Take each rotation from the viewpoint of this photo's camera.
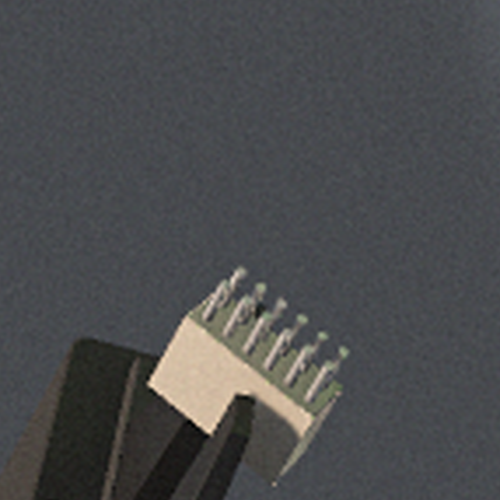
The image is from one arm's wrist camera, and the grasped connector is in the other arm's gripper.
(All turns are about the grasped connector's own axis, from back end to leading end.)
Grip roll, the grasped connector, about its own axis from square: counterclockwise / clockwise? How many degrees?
31 degrees clockwise
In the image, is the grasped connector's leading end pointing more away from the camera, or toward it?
toward
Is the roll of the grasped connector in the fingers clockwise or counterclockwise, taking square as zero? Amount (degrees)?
31 degrees clockwise
